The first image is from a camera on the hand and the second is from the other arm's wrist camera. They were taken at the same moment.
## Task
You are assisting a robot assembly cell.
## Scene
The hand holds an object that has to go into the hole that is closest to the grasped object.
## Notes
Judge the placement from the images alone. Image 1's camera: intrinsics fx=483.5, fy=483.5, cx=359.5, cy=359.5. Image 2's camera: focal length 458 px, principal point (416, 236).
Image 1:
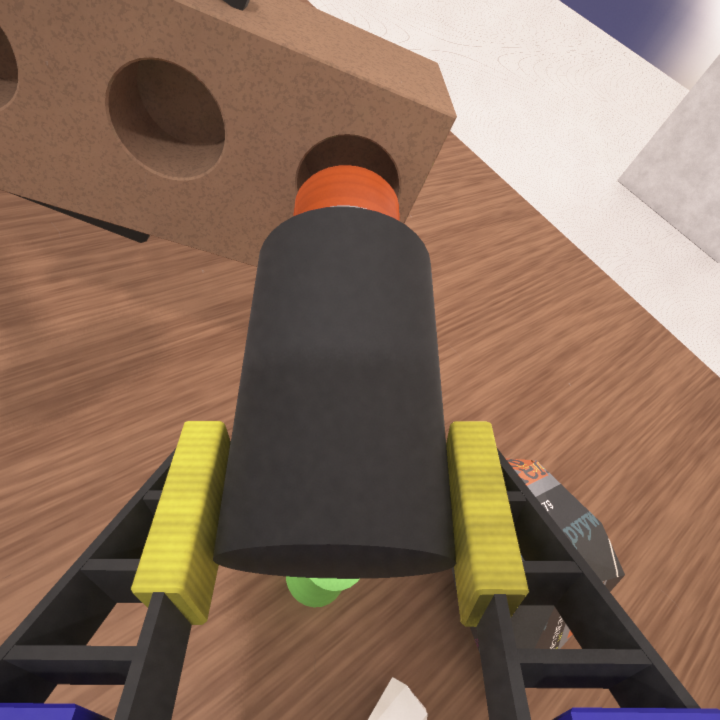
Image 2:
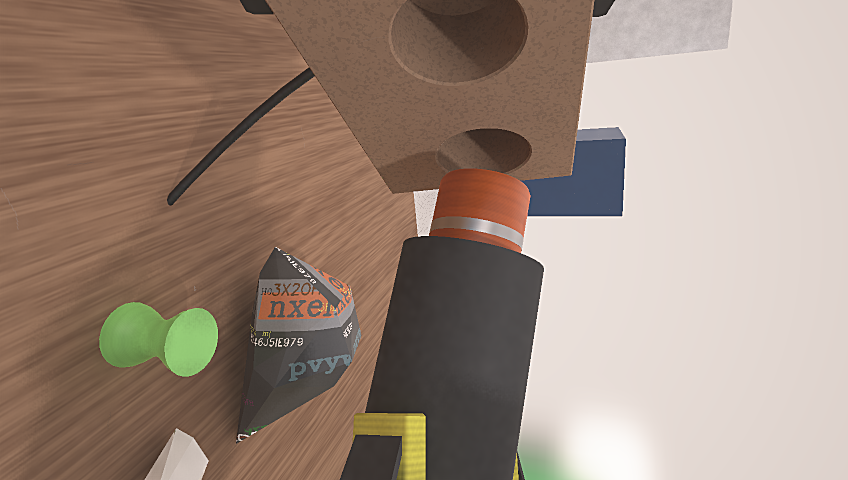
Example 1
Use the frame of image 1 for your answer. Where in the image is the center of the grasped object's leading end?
(347, 207)
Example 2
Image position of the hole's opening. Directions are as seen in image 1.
(348, 189)
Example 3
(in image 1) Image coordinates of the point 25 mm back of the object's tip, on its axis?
(344, 286)
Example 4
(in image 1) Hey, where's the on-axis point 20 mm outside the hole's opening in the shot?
(346, 229)
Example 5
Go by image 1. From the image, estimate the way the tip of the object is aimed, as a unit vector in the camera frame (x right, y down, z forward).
[0.01, -0.86, 0.50]
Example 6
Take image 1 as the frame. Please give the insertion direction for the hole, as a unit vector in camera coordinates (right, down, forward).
[0.01, -0.72, 0.70]
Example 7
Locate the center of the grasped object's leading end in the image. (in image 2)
(485, 186)
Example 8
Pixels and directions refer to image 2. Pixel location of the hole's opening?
(482, 156)
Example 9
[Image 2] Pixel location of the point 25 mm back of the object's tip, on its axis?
(469, 271)
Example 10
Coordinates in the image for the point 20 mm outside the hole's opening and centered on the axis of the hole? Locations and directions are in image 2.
(485, 218)
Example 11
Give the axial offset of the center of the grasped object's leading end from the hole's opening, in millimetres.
10.1
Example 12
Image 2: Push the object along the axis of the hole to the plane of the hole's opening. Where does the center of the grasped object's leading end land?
(483, 155)
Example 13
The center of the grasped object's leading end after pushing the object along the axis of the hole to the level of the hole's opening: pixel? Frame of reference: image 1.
(348, 187)
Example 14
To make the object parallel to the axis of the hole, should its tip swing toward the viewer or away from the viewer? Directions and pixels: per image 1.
Away
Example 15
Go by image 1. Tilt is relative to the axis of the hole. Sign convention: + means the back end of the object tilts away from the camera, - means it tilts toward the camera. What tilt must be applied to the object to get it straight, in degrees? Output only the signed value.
-14
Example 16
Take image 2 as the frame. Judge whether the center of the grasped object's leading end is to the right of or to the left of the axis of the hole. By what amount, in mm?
0.3 mm right
